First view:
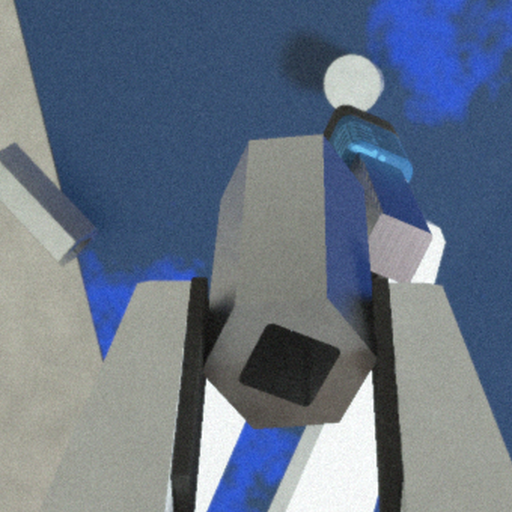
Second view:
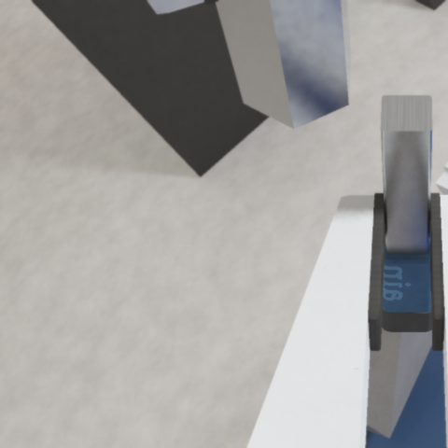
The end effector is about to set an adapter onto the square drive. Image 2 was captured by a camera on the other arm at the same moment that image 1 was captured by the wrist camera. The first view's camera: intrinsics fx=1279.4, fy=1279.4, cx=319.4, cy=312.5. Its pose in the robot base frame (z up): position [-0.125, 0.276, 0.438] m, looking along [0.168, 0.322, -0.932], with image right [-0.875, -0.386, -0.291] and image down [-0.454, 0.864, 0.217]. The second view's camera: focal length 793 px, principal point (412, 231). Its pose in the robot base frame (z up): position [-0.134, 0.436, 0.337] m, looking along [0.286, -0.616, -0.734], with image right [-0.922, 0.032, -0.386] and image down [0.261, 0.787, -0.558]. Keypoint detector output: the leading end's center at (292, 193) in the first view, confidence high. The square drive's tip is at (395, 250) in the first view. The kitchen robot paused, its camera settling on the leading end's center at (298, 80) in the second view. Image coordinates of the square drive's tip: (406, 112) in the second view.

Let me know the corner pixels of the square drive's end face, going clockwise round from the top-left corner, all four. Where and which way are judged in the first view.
(381, 212), (434, 235), (408, 286), (355, 264)
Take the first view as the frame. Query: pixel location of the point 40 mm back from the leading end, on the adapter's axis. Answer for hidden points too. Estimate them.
(289, 342)
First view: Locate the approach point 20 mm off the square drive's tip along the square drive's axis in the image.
(412, 295)
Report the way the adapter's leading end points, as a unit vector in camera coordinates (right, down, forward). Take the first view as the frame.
[-0.01, -0.55, 0.84]
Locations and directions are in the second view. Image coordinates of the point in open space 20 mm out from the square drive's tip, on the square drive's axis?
(405, 24)
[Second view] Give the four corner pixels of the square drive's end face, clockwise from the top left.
(381, 95), (431, 95), (432, 130), (380, 130)
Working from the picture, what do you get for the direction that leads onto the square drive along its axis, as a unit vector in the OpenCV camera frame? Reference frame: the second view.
[0.00, 0.62, 0.79]
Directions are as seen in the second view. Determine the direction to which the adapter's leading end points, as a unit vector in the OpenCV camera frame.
[-0.03, 0.45, 0.90]
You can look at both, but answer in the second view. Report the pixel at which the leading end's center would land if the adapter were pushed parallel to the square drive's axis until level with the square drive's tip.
(301, 100)
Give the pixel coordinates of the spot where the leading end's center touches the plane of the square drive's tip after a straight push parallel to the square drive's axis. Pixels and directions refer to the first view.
(290, 183)
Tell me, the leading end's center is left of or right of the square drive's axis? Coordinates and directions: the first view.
Left
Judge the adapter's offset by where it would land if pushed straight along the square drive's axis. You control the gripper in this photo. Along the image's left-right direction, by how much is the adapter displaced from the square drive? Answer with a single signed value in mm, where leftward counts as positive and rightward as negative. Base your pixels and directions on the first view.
+13.0 mm
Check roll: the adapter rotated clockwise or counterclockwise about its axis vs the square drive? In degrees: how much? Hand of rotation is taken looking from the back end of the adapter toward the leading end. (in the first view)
0°
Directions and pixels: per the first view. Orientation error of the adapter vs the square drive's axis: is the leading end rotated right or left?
Right
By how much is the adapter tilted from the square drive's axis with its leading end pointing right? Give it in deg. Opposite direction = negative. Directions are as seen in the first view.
+6
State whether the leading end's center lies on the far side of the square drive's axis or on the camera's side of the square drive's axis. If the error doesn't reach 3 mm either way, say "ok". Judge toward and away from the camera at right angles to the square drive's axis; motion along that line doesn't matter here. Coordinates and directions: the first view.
Camera's side
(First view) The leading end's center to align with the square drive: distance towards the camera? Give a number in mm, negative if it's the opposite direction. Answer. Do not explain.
-15.3
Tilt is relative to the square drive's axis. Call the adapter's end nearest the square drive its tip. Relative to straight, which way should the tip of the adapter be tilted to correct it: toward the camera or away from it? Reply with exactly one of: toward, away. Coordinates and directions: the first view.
away
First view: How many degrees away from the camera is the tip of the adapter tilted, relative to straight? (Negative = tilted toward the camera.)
-10°
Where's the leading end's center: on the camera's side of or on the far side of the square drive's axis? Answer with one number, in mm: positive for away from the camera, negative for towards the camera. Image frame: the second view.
+5.3
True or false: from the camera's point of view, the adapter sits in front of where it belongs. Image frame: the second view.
False
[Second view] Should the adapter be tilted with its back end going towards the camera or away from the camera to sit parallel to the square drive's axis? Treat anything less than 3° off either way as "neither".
Away
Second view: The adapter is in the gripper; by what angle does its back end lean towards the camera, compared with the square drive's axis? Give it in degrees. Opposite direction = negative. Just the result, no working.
+12
